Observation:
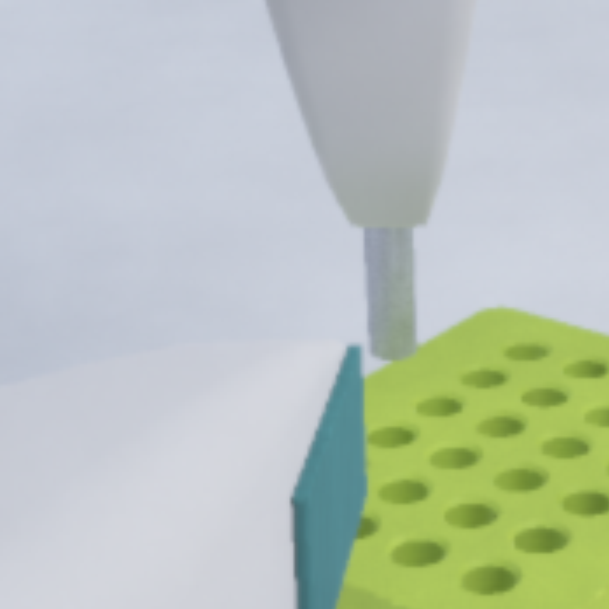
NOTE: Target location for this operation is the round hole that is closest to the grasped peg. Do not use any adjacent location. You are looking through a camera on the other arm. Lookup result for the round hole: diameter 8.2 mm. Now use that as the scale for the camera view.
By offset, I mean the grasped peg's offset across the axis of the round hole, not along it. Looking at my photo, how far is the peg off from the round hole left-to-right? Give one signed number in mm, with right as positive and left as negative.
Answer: +1 mm
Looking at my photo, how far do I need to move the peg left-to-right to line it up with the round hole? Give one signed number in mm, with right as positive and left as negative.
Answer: -1 mm
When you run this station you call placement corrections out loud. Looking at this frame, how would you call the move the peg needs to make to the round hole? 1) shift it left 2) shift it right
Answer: 1
